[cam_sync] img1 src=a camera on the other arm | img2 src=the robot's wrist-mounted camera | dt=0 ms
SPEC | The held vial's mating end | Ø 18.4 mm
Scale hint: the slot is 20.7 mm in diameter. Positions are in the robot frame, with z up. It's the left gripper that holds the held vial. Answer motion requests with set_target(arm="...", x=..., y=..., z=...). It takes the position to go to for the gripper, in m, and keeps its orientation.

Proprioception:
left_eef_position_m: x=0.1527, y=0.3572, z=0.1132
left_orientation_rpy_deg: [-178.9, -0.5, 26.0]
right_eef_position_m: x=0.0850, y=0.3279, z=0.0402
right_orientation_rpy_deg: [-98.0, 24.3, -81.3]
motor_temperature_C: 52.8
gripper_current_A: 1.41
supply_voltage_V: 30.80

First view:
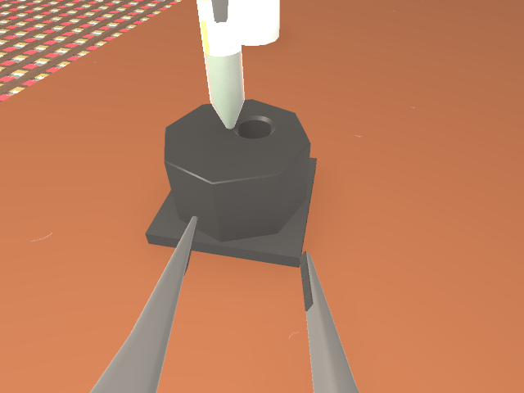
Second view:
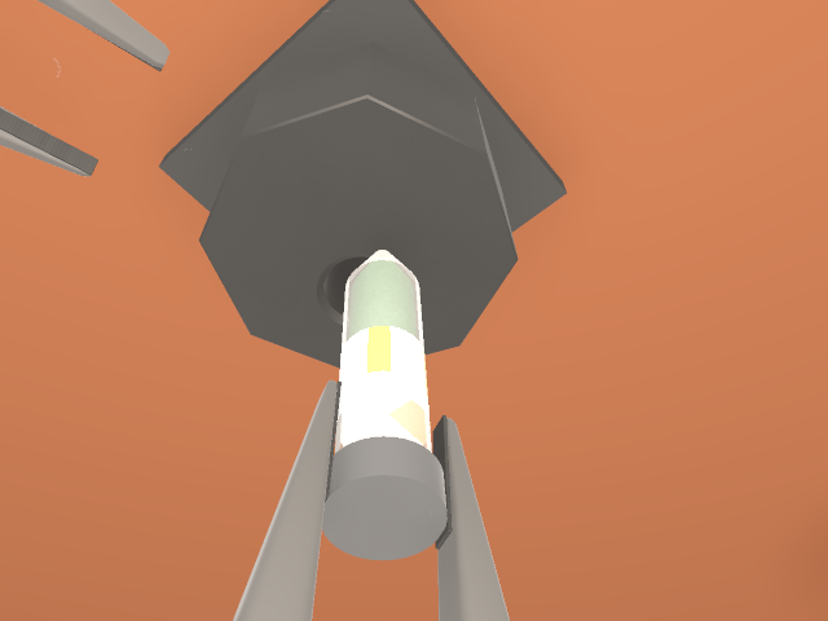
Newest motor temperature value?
52.8 C
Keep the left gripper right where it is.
set_target(arm="left", x=0.1527, y=0.3572, z=0.1132)
